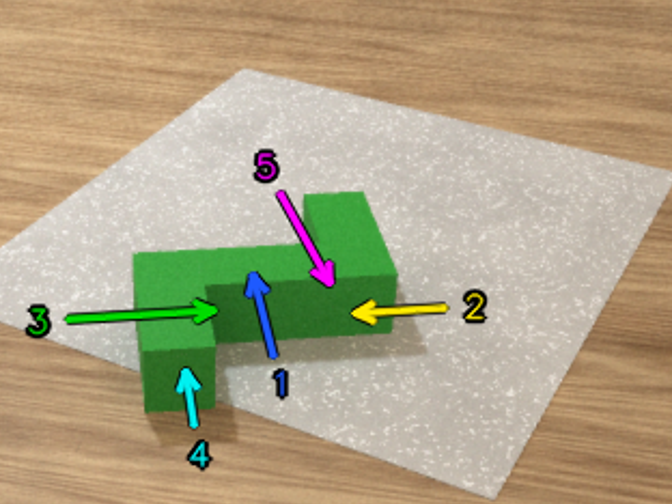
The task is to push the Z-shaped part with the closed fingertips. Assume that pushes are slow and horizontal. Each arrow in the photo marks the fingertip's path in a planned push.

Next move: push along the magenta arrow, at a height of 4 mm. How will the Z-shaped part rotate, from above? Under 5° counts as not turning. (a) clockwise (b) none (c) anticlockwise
a
